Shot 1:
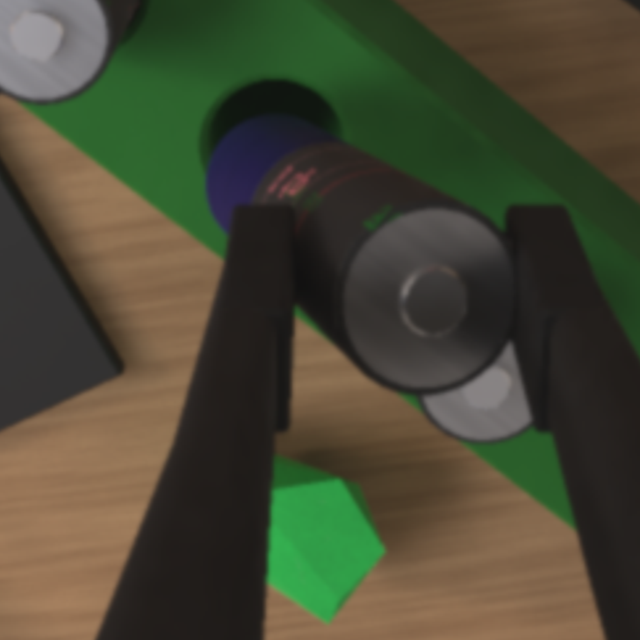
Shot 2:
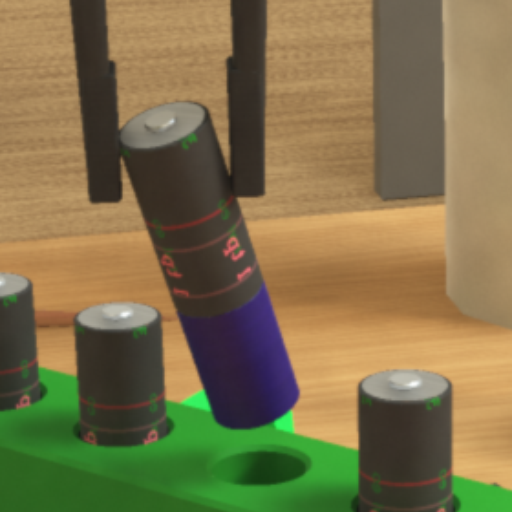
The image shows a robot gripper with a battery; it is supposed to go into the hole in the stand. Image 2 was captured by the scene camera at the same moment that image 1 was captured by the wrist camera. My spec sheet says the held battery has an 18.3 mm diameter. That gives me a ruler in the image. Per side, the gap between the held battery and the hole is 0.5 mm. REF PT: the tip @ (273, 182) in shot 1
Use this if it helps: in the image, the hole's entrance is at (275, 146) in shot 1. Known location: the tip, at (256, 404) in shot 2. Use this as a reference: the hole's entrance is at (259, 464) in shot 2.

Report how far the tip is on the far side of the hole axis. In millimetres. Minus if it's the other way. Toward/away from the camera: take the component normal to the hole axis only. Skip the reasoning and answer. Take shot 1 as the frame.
0
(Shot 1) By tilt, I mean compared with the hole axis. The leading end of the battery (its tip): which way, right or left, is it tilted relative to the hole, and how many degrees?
Left, 14°
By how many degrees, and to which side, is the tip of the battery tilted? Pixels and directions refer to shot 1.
14° to the left
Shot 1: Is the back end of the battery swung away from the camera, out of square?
No
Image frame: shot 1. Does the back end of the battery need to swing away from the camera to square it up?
Yes
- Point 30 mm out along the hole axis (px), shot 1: (267, 229)
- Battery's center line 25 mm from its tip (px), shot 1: (320, 217)
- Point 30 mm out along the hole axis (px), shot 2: (254, 325)
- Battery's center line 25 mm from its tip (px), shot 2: (222, 301)
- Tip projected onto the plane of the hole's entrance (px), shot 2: (258, 464)
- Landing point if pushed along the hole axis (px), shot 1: (276, 149)
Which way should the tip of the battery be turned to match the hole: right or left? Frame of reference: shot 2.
Left
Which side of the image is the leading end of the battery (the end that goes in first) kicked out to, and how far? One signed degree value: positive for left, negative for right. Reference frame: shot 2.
-14°
